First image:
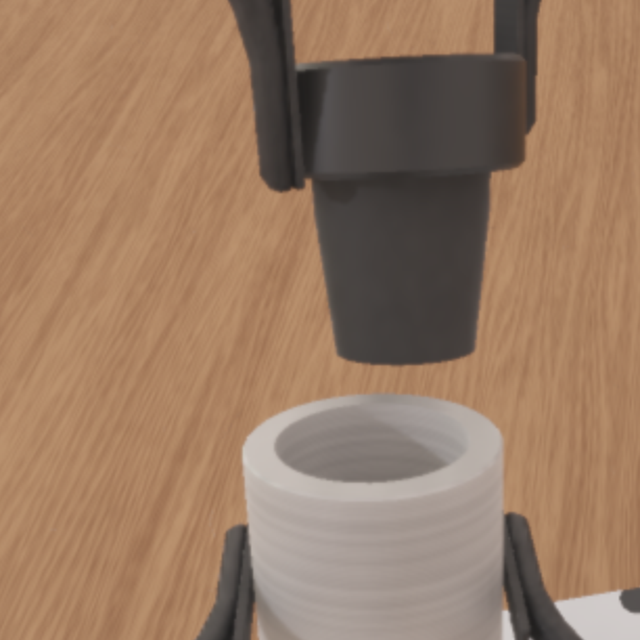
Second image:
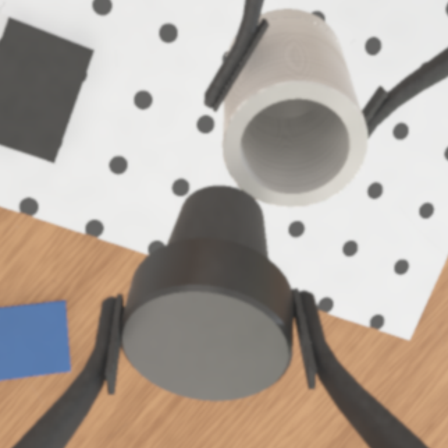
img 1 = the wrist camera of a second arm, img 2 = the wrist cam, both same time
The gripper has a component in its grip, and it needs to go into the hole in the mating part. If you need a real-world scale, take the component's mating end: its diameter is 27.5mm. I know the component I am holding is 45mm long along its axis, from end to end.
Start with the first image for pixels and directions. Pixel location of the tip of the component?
(405, 349)

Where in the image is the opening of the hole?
(371, 440)

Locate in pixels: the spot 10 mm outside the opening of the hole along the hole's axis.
(368, 373)

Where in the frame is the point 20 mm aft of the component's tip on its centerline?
(401, 225)

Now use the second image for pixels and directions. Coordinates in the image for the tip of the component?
(221, 218)

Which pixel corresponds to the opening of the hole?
(294, 148)

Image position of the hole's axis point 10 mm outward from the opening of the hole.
(297, 168)

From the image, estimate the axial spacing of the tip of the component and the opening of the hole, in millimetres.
4

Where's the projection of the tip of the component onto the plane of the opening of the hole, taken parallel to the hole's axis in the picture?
(222, 208)

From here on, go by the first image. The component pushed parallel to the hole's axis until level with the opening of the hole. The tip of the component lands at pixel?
(406, 375)

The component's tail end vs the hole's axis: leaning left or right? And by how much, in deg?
0°

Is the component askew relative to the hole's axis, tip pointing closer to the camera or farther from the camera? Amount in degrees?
7° closer

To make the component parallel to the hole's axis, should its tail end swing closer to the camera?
Yes

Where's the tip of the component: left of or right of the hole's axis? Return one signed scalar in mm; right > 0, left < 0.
6

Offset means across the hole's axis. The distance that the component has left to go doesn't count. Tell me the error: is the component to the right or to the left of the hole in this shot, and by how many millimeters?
To the right, 6 millimeters

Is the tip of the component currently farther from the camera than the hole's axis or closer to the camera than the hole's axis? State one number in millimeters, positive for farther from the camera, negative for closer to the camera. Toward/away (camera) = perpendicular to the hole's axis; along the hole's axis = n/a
26

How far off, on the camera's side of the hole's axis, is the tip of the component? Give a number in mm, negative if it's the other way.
-26

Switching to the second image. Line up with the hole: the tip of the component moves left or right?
Right

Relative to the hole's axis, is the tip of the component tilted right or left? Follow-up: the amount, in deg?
4° right
